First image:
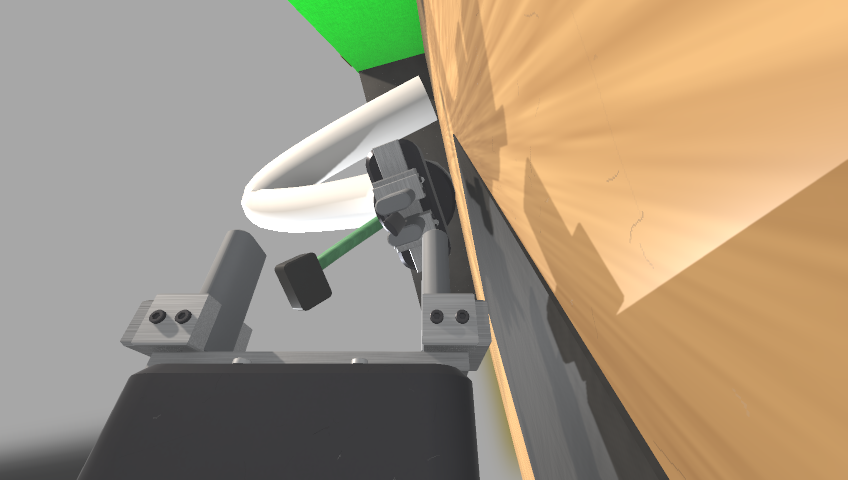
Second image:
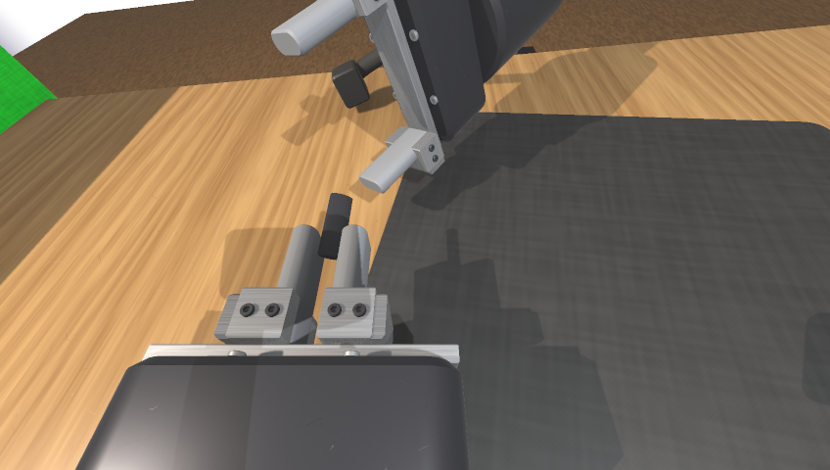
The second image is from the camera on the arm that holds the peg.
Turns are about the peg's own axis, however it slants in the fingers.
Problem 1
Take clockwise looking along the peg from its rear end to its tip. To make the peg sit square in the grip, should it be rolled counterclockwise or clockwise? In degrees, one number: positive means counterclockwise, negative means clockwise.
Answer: 21.7
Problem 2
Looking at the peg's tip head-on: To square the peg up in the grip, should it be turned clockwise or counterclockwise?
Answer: Clockwise
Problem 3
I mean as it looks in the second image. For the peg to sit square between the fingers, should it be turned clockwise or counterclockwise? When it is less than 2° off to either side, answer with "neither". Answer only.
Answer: Counterclockwise
